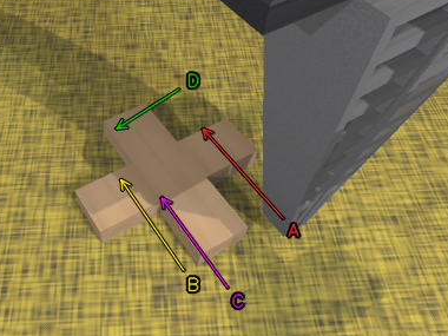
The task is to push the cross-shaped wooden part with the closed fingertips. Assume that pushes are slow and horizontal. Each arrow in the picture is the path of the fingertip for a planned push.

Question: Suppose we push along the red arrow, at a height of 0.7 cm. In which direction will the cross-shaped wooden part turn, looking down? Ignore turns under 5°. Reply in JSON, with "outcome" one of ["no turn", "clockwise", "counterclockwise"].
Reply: {"outcome": "counterclockwise"}
